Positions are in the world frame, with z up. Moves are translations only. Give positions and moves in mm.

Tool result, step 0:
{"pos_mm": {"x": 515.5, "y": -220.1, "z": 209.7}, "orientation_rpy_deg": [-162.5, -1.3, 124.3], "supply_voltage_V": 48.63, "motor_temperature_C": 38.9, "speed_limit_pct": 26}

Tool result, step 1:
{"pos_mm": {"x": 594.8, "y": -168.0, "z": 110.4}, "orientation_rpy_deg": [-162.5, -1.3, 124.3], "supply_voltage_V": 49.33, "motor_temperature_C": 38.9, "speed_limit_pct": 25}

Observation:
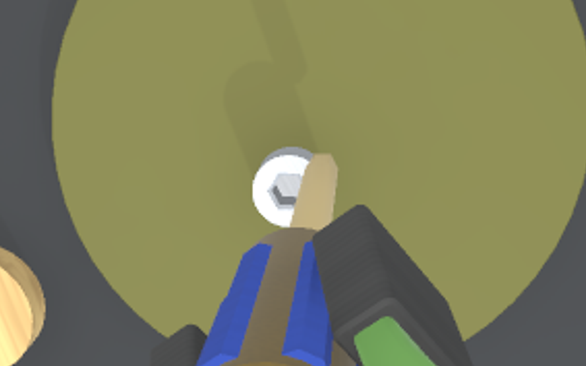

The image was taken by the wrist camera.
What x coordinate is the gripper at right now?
594.8
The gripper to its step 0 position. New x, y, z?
{"x": 515.5, "y": -220.1, "z": 209.7}
